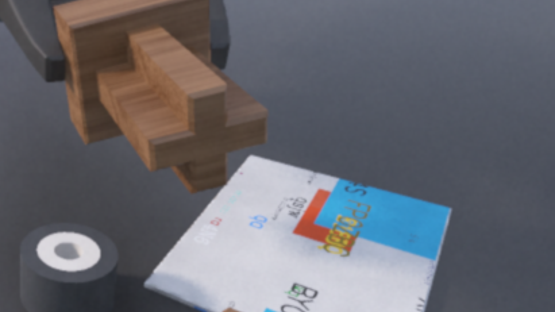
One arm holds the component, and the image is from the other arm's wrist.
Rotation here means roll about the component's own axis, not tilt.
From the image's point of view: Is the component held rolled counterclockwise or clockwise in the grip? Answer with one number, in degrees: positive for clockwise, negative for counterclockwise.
-8
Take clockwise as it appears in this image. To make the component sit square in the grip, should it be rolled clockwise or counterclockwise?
Clockwise
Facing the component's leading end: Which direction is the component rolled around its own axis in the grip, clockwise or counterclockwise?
Counterclockwise
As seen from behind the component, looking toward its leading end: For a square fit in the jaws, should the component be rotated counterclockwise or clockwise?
Counterclockwise
